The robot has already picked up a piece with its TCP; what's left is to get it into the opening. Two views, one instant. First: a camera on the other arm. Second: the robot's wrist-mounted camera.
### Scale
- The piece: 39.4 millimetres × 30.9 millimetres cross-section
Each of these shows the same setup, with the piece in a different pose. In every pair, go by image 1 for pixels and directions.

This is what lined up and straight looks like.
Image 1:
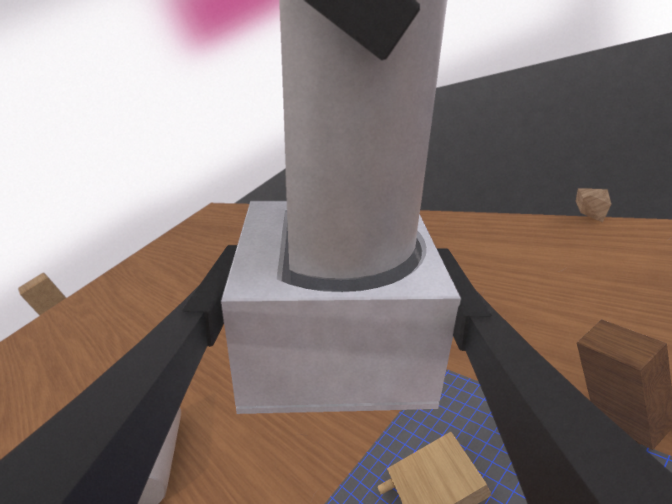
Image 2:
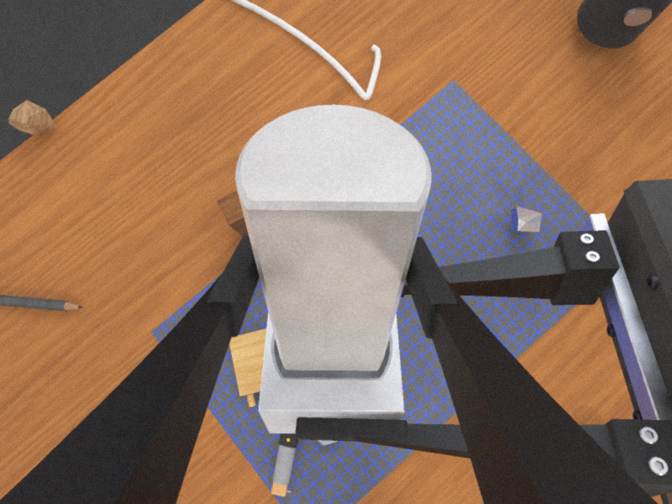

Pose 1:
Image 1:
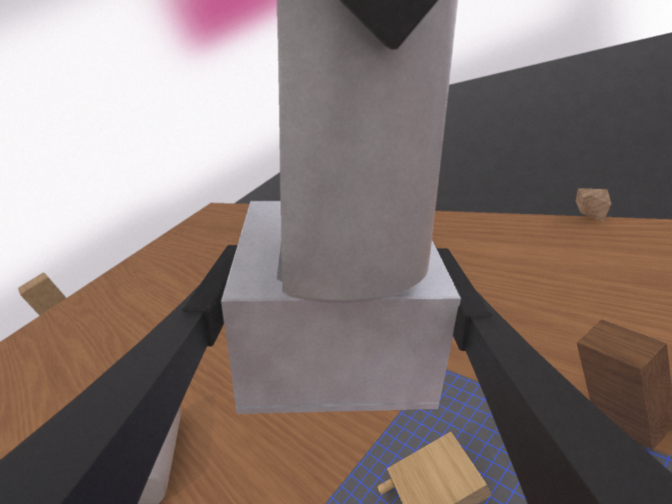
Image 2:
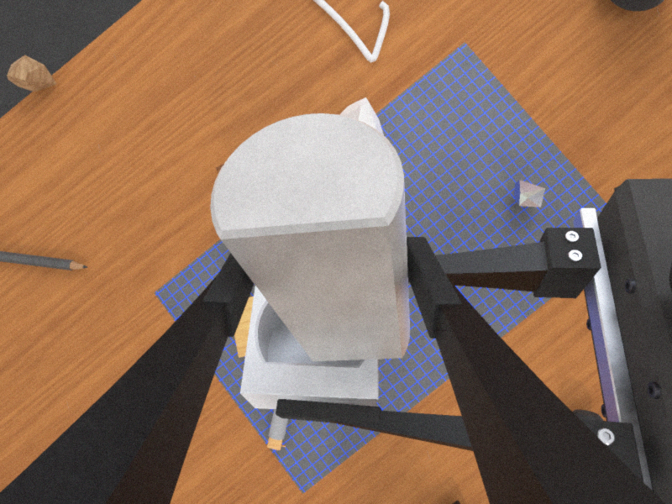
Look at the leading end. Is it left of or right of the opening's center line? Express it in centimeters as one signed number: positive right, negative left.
0.00

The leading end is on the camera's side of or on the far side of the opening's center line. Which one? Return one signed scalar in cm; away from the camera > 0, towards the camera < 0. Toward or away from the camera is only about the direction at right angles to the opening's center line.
-1.63

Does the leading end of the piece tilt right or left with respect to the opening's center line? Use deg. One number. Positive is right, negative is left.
0

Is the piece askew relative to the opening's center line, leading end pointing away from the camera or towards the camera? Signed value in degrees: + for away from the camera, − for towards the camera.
-10

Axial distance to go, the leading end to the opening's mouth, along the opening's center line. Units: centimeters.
0.32 cm

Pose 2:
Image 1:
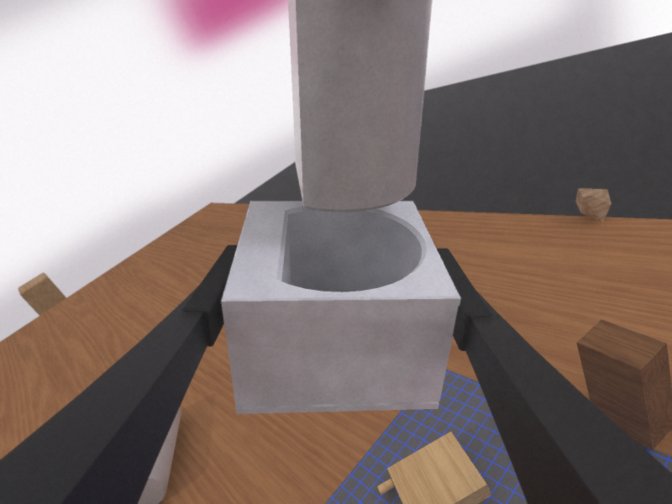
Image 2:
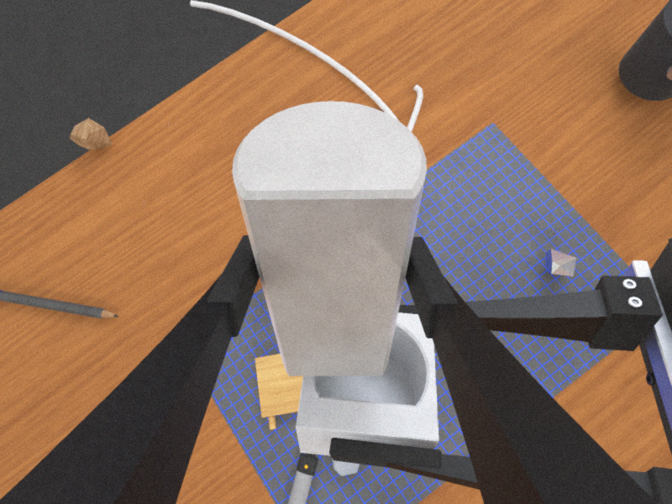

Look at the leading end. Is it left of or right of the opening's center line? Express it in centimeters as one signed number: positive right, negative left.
+0.07

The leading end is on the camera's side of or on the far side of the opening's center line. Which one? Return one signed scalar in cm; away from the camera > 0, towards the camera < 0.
+1.35

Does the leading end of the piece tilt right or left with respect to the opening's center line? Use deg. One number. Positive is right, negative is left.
+1

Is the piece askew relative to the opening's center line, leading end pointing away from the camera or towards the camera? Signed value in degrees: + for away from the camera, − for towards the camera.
-1

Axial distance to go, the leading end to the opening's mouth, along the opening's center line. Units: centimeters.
0.97 cm
